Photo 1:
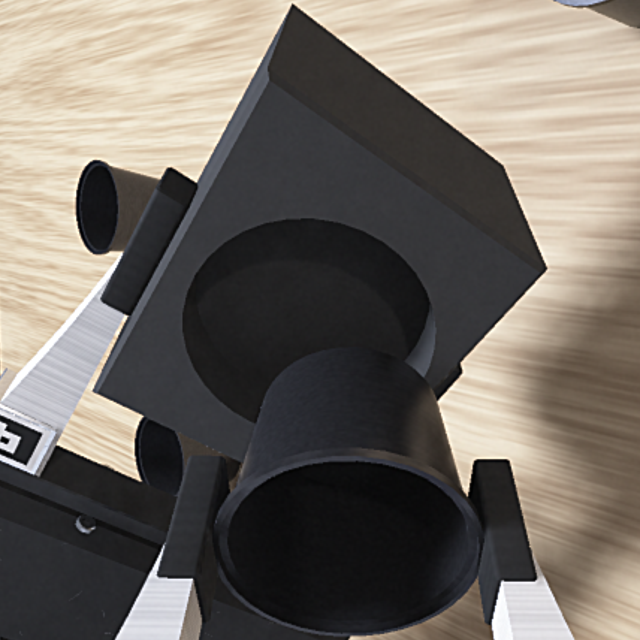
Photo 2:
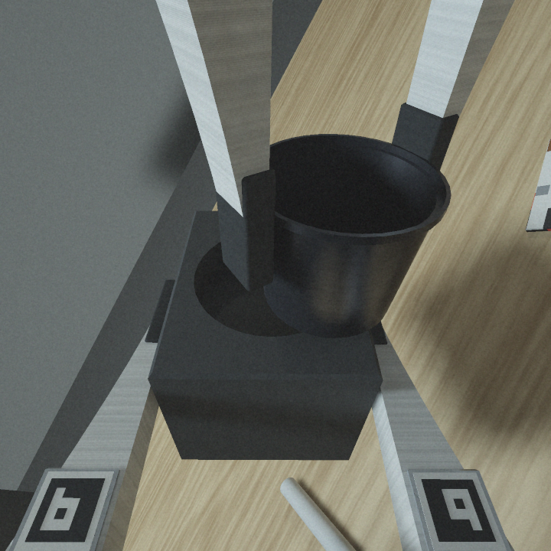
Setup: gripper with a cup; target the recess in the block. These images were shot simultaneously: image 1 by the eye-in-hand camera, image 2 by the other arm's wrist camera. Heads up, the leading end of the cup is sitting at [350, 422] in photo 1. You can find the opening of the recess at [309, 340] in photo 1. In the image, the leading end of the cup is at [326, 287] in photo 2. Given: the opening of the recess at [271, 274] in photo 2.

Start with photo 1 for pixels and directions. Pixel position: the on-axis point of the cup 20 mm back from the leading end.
[349, 485]

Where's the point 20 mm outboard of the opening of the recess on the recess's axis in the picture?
[304, 397]

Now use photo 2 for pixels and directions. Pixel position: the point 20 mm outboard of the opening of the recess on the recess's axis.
[272, 227]

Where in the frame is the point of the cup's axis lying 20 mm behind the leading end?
[334, 236]

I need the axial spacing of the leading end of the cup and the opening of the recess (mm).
4.7

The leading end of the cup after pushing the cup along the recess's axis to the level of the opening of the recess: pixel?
[324, 297]

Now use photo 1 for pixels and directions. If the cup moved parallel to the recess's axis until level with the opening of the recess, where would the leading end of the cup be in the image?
[350, 409]

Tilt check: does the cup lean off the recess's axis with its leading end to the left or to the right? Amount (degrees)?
0.0°

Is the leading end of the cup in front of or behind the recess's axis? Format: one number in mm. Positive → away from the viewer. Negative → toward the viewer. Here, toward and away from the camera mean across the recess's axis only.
17.6
